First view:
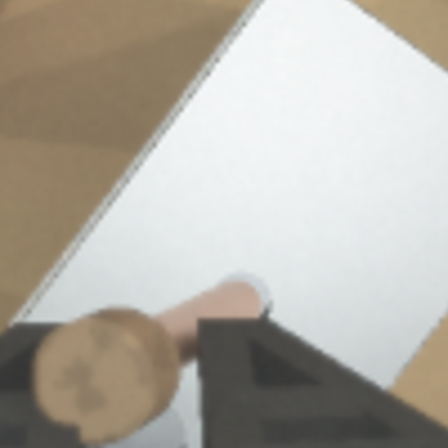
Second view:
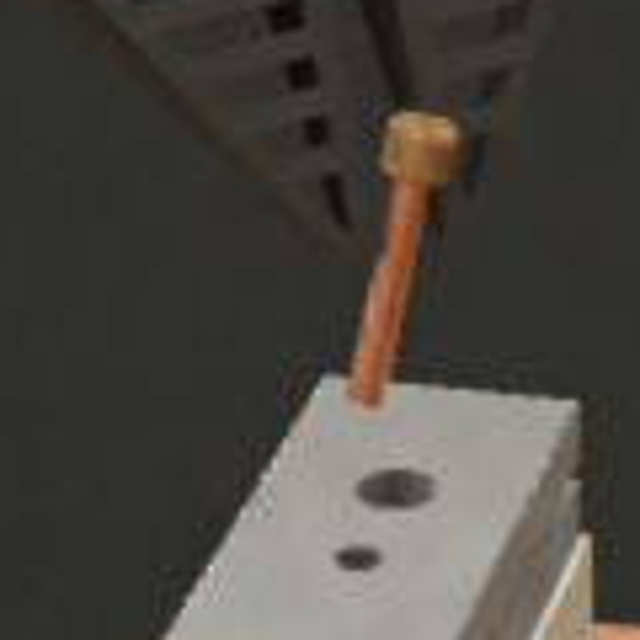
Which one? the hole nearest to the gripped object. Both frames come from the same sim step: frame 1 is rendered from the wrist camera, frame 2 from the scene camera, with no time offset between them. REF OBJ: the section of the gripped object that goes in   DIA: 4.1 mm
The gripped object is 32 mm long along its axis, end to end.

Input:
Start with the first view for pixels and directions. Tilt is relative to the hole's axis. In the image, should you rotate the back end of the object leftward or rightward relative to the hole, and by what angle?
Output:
Rightward, 13.7°
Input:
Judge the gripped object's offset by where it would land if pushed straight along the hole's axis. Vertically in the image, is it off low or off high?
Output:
High
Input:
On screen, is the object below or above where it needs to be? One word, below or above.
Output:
above
